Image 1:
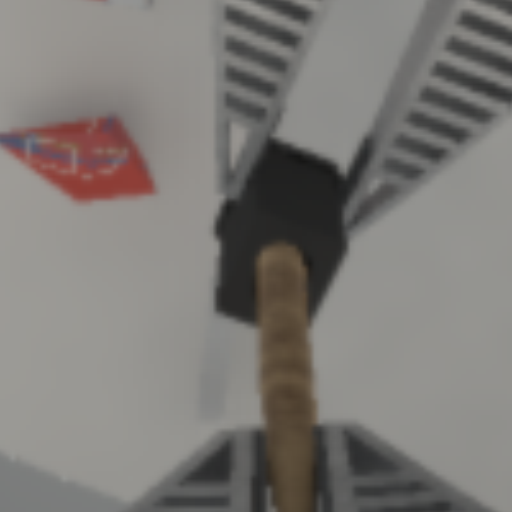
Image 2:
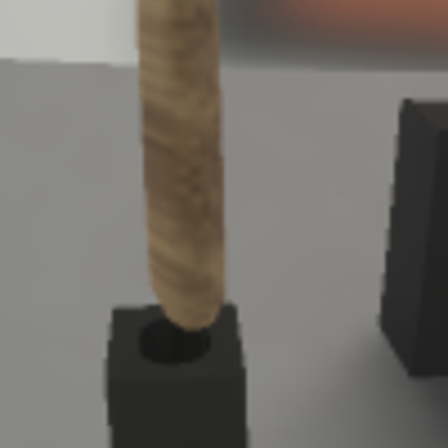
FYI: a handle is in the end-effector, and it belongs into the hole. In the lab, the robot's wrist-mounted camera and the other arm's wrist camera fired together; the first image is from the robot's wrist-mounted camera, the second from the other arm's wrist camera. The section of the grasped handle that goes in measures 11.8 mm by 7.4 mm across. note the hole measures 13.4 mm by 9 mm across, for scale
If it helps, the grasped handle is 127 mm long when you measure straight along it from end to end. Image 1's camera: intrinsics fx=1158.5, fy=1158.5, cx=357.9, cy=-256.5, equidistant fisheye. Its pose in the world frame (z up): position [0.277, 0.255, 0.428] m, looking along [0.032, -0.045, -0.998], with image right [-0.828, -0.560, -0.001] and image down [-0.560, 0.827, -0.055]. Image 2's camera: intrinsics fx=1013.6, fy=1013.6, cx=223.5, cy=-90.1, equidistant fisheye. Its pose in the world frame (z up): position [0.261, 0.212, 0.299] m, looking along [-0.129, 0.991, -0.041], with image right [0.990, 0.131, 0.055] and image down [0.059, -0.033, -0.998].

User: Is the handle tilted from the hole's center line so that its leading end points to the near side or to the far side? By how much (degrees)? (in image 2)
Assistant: 0°
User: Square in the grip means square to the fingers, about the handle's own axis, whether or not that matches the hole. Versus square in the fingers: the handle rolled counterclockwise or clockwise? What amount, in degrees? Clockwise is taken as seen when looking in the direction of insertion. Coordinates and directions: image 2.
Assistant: 0°
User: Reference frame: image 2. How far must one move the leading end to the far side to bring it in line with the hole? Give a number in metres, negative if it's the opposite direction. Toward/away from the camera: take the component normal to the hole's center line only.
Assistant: +0.0045
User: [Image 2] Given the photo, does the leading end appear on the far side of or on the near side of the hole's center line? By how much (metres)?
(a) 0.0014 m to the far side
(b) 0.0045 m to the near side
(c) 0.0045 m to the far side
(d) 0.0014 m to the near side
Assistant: b
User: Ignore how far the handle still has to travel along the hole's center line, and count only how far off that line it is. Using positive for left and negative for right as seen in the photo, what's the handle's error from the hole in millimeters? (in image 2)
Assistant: -2.0 mm
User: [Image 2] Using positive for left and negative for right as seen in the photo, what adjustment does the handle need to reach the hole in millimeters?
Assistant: +2.0 mm
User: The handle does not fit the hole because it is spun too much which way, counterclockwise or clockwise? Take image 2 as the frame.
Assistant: counterclockwise
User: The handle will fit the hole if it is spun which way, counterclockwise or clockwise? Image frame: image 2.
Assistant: clockwise
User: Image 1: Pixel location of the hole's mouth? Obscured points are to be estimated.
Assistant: [281, 278]
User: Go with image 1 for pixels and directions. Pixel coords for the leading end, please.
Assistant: [281, 266]
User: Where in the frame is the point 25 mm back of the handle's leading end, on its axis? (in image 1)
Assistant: [284, 332]
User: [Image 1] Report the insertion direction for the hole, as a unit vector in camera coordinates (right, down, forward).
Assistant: [-0.08, 0.03, 1.00]
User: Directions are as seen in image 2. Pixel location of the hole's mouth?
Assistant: [174, 339]
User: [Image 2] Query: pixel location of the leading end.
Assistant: [189, 317]
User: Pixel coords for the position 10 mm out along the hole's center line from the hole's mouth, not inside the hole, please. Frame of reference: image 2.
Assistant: [170, 270]
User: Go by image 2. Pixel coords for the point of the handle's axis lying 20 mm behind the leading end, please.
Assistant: [182, 164]
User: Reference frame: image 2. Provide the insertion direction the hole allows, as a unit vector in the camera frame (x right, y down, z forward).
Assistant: [0.03, 1.00, 0.06]
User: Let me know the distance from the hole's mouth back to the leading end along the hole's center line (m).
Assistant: 0.0055
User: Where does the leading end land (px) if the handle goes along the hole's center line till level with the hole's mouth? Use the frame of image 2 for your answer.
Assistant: [190, 355]
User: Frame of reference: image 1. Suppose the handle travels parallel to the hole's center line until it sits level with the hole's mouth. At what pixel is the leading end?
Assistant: [280, 253]
